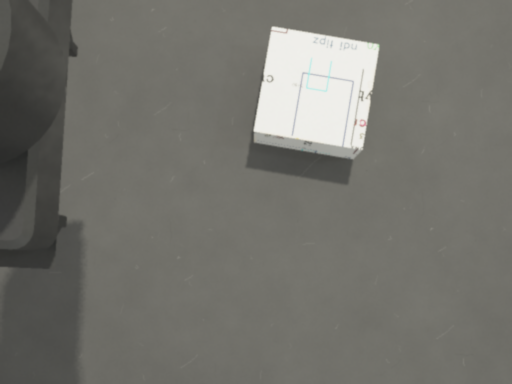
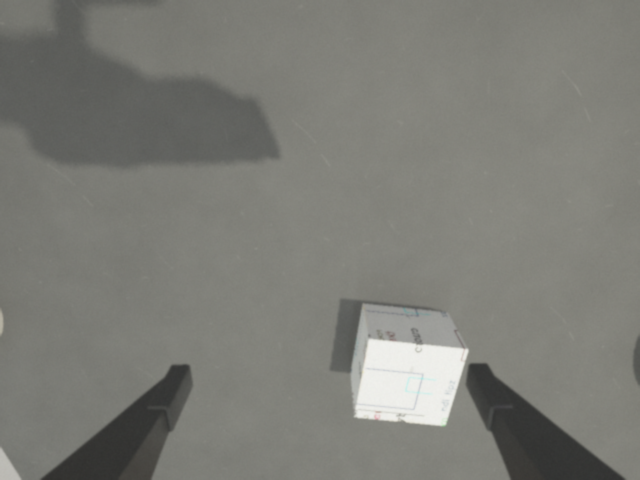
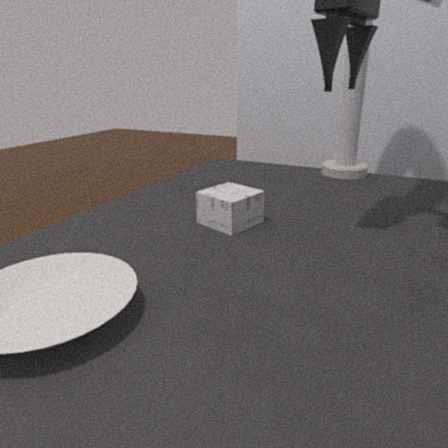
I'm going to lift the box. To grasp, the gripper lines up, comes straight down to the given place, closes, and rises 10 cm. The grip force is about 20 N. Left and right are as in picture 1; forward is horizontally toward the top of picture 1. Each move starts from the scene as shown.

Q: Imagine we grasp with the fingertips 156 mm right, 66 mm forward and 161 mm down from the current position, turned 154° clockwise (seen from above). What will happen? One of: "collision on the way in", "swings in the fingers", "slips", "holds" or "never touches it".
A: slips

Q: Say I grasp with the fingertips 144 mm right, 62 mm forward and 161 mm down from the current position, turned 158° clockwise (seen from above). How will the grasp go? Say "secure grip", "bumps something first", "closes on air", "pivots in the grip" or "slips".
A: bumps something first

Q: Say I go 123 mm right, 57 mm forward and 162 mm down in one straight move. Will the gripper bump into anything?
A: Yes.

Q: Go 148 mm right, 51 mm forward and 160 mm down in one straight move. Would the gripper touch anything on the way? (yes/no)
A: yes

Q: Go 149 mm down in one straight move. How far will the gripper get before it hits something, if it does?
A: All the way

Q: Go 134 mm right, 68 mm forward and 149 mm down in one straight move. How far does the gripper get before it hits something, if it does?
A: About 185 mm
